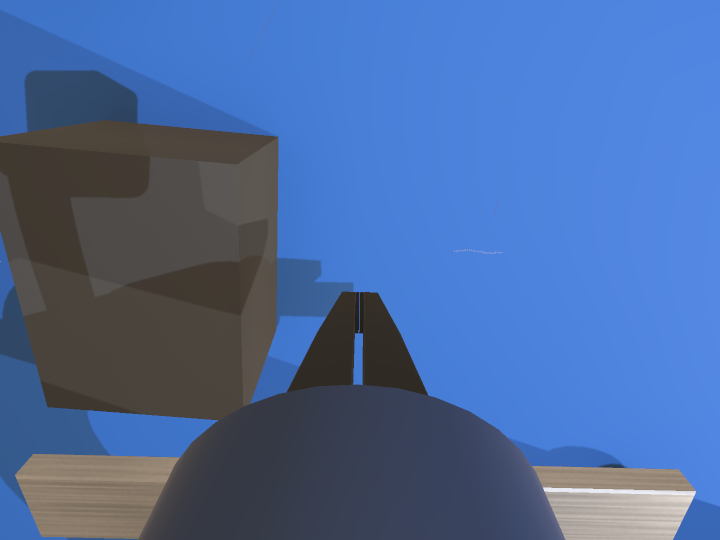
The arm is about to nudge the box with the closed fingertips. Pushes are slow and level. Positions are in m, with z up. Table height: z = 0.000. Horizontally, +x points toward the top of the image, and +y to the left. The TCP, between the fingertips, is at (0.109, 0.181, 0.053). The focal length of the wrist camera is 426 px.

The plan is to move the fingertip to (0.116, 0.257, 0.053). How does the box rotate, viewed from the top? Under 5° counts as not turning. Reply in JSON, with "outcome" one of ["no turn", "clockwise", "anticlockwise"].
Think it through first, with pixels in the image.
The push goes from (359, 299) to (167, 282).
In the image, it goes mostly left.
The center of mass is at (170, 263). Projected to the push's height, it's at (151, 281).
The push's line passes through the center of mass.
Pushing left, through the center of mass, slides it with almost no turn.
Answer: {"outcome": "no turn"}
